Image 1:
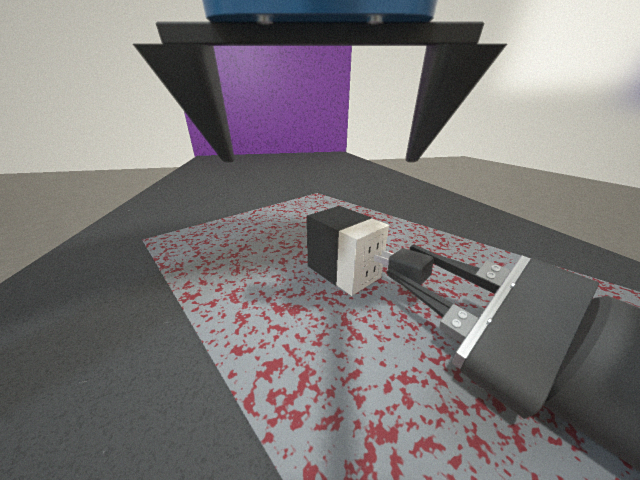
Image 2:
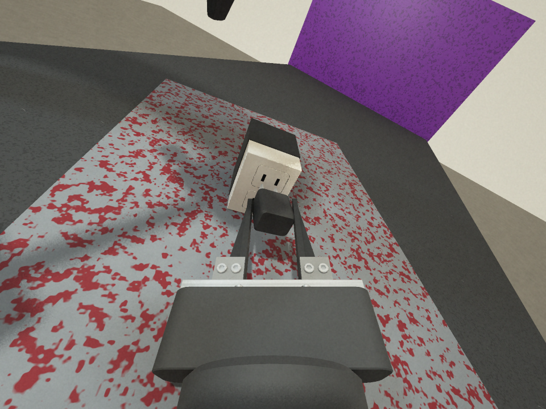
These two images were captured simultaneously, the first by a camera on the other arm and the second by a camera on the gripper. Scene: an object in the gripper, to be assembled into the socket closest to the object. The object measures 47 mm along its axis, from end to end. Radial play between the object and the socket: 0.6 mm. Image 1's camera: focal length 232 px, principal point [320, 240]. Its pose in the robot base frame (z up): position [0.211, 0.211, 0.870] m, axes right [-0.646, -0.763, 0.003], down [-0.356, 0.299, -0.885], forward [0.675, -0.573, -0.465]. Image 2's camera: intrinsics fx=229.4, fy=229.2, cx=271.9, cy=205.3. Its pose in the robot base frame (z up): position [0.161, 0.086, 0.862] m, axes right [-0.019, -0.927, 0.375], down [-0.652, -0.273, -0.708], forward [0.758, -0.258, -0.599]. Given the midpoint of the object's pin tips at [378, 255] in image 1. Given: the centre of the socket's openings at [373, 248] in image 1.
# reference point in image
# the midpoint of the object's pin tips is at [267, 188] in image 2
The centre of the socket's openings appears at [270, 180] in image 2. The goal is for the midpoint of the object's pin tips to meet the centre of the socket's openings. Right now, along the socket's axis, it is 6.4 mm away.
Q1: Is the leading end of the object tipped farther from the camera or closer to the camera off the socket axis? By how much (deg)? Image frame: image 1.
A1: 0°

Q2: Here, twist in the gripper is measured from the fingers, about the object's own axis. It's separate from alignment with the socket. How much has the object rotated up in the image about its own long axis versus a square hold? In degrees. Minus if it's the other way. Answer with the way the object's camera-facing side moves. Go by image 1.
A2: 23

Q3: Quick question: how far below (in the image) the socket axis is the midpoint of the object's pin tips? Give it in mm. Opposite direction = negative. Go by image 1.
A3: 4.6

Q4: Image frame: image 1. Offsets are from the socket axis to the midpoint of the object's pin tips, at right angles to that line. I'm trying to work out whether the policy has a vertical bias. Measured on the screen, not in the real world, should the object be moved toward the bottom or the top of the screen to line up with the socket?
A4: Top

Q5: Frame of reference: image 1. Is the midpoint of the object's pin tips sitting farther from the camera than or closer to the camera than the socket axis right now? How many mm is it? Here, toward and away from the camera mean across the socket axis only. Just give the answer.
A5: Farther, 2.4 mm
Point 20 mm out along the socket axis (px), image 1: [391, 256]
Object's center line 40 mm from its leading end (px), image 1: [418, 268]
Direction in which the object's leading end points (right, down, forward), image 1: [-0.70, -0.24, 0.67]
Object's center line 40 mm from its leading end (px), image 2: [273, 218]
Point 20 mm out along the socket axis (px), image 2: [270, 194]
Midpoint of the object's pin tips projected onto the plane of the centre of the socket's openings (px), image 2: [267, 184]
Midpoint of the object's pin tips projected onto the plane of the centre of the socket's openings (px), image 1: [372, 252]

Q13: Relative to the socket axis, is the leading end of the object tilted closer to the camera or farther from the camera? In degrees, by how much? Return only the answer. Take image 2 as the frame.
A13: Farther, 4°

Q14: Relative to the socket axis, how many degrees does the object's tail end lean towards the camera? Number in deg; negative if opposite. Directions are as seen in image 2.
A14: 4
